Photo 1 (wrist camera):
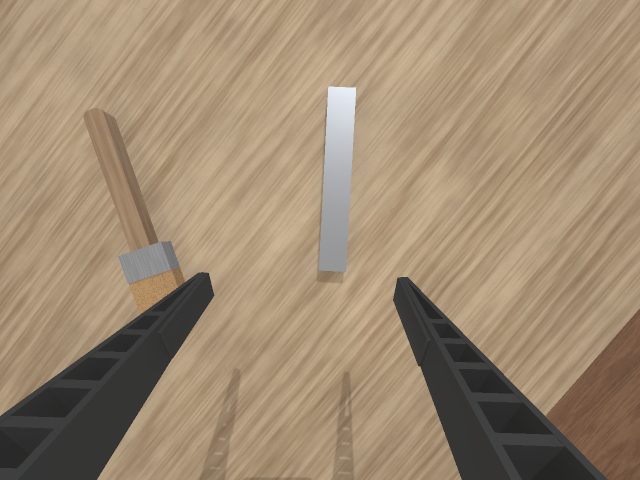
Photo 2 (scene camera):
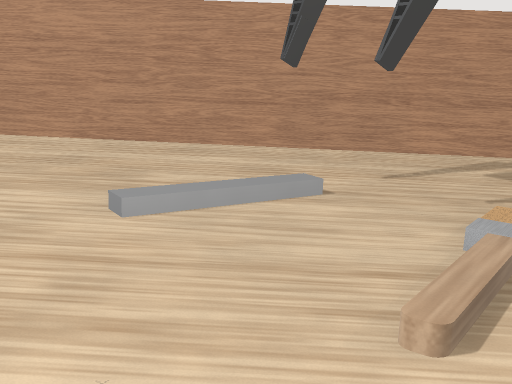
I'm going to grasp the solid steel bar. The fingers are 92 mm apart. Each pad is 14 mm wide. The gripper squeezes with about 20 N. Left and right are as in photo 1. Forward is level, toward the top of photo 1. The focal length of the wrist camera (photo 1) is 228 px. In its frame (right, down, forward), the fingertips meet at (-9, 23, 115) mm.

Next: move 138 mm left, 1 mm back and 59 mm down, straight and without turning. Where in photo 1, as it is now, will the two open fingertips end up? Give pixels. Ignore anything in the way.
(72, 268) and (190, 270)

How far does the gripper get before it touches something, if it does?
All the way

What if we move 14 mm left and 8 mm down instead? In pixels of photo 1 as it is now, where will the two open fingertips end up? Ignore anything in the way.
(193, 280) and (363, 284)

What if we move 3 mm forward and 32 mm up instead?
(169, 295) and (422, 302)

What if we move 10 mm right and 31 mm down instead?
(250, 273) and (395, 277)

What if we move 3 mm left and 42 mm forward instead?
(205, 200) and (389, 203)

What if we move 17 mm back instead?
(212, 318) and (394, 323)

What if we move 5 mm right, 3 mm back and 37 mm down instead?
(246, 276) and (384, 279)

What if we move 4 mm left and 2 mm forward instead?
(203, 280) and (386, 284)
